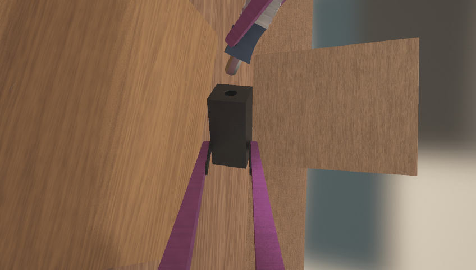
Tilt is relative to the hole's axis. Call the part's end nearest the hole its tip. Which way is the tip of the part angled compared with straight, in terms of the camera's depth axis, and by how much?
Away from the camera, 10°

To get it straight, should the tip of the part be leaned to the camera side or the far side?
Lean it 10° to the camera side.

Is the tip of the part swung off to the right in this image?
No.

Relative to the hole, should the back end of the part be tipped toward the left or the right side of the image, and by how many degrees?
Toward the left side, 24 degrees
